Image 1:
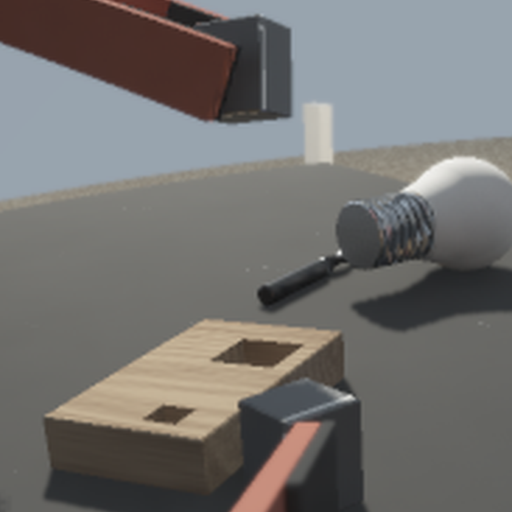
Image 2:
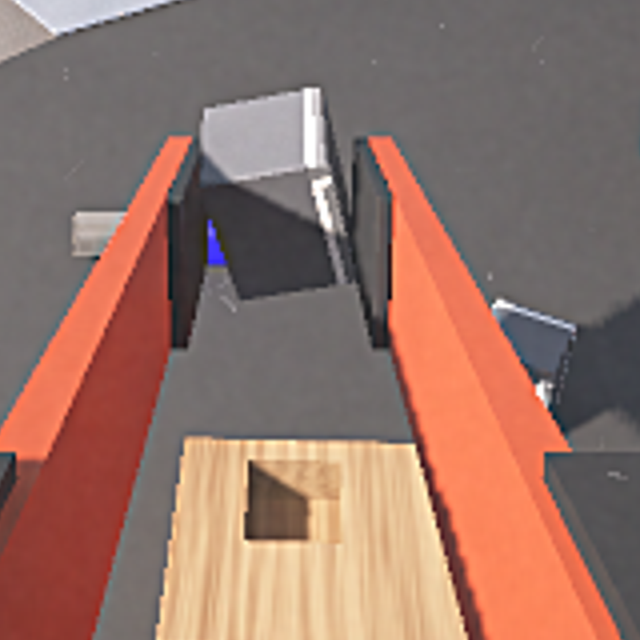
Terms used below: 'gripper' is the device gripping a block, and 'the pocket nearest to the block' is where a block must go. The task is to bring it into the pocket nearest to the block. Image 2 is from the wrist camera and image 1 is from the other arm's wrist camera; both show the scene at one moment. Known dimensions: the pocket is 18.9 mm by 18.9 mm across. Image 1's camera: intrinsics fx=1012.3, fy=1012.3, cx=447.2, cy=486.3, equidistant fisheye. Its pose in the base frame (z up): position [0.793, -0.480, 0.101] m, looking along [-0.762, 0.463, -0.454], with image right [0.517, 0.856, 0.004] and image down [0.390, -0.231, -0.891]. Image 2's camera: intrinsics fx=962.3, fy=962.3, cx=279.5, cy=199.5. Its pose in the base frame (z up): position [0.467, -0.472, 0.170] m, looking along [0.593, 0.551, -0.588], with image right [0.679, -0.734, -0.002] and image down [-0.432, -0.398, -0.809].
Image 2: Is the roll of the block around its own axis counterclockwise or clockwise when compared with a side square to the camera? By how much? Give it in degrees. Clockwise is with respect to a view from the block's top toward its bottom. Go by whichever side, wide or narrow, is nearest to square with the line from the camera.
10.2 degrees clockwise
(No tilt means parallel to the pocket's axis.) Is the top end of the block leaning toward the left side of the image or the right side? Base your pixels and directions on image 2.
Left side
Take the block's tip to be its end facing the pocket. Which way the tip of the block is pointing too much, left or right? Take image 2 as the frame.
It points too much to the right.
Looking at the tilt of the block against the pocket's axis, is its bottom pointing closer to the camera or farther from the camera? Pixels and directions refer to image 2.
Farther
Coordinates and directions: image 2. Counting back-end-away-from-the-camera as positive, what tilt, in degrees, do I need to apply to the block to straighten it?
5.5 degrees
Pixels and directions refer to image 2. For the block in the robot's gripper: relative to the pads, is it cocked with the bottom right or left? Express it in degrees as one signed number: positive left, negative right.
-12.8
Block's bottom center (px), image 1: (244, 117)
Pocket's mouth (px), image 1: (257, 352)
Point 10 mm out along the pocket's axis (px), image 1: (254, 316)
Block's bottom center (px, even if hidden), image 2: (297, 251)
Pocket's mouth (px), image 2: (294, 499)
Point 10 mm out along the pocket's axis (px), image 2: (294, 466)
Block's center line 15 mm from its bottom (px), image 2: (275, 180)
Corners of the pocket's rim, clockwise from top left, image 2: (248, 459), (342, 461), (344, 543), (242, 540)
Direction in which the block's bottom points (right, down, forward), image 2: [0.22, 0.73, 0.64]
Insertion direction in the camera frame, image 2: [0.00, 0.81, 0.59]
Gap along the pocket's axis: 61.9 mm
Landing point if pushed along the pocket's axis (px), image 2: (294, 499)
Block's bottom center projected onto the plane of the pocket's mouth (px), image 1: (257, 352)
